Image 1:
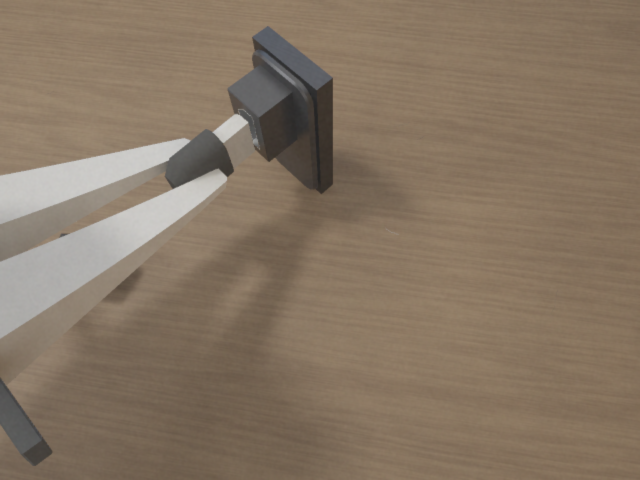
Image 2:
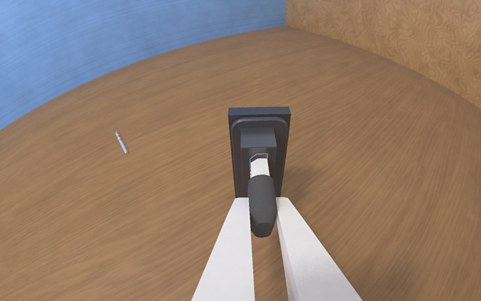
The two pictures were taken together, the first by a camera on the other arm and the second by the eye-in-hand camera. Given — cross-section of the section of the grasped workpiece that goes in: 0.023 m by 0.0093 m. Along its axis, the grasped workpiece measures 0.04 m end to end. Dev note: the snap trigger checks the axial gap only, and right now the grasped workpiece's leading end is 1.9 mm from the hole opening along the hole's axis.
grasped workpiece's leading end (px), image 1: (245, 130)

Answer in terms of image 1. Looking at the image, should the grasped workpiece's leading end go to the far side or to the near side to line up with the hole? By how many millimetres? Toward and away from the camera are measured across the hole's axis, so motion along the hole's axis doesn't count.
near side, 1.0 mm
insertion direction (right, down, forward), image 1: [0.72, -0.64, 0.27]
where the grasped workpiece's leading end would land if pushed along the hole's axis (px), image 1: (248, 128)
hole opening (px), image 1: (248, 127)
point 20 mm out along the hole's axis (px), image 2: (260, 193)
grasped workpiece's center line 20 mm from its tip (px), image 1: (211, 158)
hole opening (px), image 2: (258, 168)
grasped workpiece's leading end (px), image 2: (257, 171)
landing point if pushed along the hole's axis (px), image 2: (257, 169)
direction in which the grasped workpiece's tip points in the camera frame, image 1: [0.70, -0.66, 0.26]
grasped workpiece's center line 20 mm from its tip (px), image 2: (260, 198)

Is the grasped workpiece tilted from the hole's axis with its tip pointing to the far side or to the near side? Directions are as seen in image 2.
near side

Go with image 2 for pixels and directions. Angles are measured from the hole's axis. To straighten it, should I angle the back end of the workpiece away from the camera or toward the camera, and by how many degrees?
Toward the camera, 2 degrees
